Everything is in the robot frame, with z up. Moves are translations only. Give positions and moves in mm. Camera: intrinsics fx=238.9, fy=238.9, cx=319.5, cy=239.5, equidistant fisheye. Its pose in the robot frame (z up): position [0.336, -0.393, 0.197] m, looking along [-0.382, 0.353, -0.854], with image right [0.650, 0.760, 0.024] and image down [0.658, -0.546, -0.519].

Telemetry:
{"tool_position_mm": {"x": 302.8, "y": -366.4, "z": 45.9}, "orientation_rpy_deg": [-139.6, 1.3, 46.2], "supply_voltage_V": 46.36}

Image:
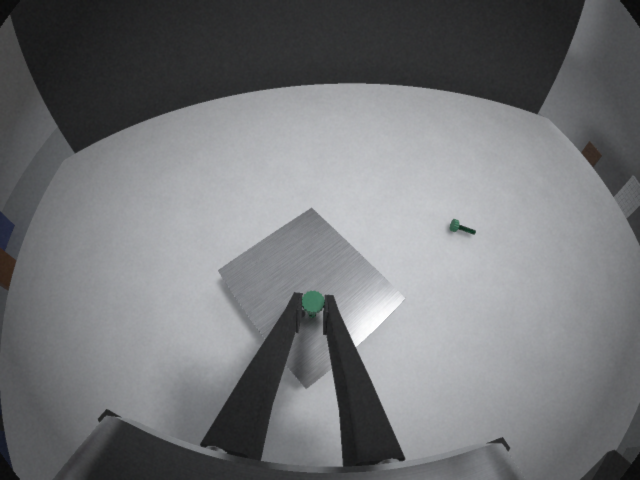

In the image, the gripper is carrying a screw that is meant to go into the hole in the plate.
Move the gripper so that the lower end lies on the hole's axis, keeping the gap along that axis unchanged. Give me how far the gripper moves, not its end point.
{"x": -5.8, "y": -5.9, "z": 0.0}
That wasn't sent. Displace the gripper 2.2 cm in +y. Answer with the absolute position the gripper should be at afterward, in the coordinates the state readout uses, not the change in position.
{"x": 302.8, "y": -344.4, "z": 45.9}
